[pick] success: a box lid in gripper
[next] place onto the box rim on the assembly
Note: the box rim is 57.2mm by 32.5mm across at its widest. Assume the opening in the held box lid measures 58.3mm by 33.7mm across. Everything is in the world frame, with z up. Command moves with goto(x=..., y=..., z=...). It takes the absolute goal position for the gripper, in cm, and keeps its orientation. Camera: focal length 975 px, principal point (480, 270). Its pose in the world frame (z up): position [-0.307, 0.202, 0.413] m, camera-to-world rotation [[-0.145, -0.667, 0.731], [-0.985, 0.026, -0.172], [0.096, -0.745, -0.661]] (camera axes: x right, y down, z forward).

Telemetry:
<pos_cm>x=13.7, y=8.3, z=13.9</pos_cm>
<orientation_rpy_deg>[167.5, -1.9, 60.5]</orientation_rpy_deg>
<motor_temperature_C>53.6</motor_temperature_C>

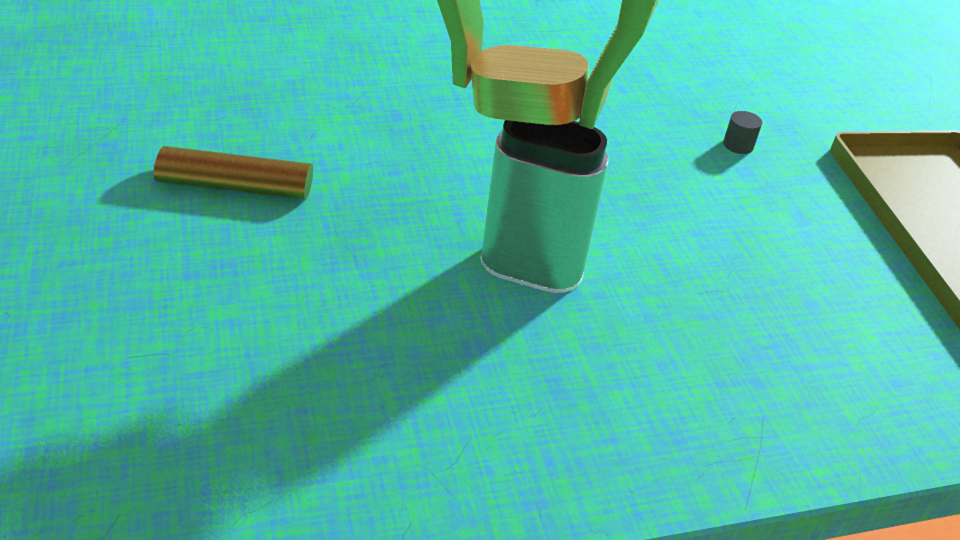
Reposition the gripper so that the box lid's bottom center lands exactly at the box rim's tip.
goto(x=12.5, y=7.0, z=12.8)

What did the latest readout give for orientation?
[167.5, -1.9, 60.5]
